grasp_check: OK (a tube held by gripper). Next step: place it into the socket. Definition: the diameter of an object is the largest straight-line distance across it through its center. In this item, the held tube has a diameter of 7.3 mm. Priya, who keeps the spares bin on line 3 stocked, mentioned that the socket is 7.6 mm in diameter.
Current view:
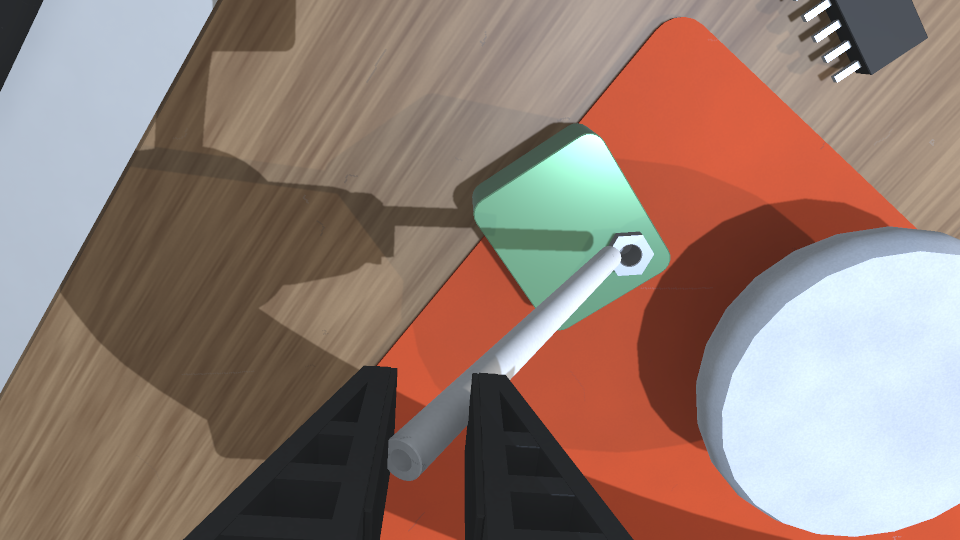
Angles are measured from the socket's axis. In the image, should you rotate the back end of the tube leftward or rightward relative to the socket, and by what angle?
Rightward, 28°
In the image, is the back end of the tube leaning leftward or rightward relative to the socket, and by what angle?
Leftward, 28°
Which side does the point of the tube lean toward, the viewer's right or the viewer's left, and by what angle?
The viewer's right, 28°
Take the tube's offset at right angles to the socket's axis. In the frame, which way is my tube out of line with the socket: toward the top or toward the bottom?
top
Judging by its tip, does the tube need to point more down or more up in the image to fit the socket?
up
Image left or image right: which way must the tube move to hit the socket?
Image right
